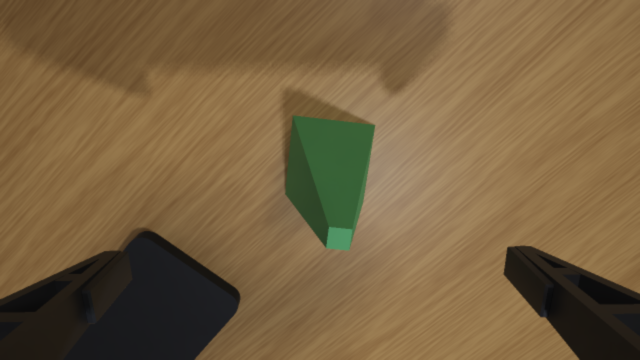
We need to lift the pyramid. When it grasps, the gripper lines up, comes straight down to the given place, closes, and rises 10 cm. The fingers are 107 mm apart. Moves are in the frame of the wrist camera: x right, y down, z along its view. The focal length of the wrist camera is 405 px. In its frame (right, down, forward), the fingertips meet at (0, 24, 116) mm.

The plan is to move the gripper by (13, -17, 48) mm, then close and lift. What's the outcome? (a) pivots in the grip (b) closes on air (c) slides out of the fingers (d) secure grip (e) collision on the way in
d

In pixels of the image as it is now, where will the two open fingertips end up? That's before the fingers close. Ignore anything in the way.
(218, 198) and (482, 195)

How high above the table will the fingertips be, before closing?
69 mm
